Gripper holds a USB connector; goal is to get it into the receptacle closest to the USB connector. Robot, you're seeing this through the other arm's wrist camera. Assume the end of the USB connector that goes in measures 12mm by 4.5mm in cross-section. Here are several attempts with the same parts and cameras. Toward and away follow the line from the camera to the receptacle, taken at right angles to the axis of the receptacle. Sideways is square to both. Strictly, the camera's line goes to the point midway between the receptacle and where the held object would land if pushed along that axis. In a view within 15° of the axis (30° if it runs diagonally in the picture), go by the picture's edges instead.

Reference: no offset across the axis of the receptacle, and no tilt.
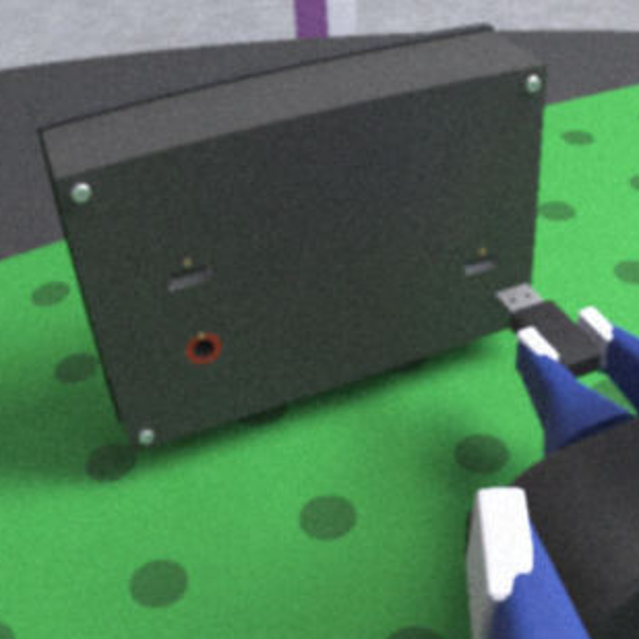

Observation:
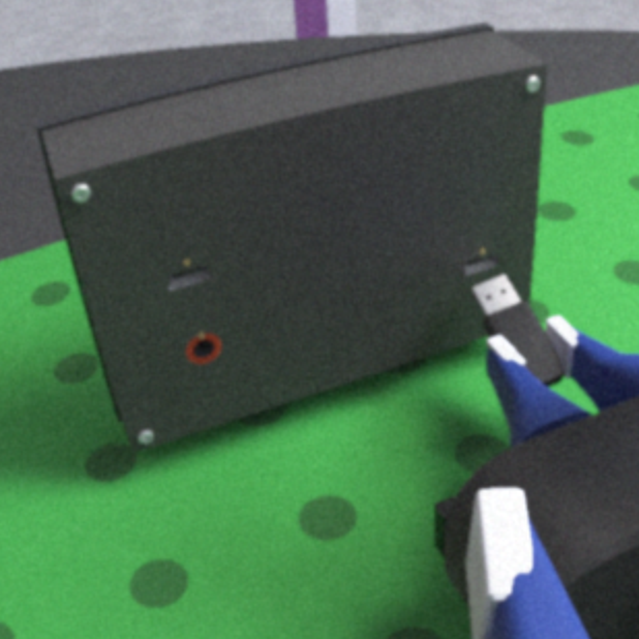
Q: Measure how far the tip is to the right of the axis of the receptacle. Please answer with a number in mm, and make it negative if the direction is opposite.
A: -3.1

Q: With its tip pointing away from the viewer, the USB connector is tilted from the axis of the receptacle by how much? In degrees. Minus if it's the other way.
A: -17

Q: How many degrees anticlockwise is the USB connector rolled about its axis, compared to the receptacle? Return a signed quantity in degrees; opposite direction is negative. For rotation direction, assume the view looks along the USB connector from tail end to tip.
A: 11
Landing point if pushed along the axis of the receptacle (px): x=479, y=275
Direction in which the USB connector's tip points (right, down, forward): [-0.39, -0.81, 0.44]
